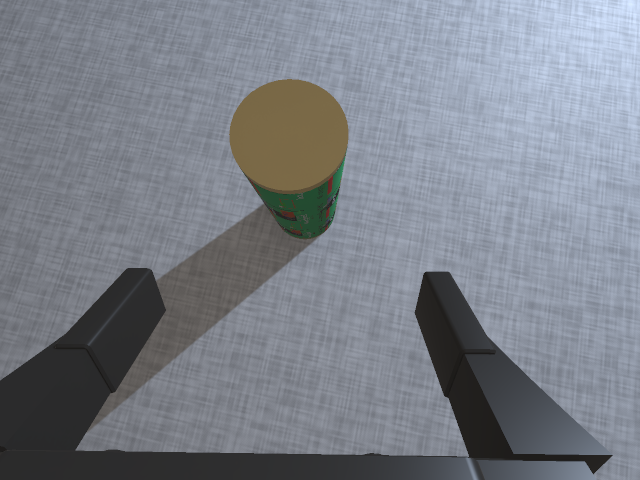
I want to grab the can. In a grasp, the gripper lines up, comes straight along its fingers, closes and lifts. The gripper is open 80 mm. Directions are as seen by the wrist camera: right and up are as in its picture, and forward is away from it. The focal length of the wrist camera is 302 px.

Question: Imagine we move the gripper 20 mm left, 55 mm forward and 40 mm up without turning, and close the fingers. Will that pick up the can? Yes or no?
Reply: No
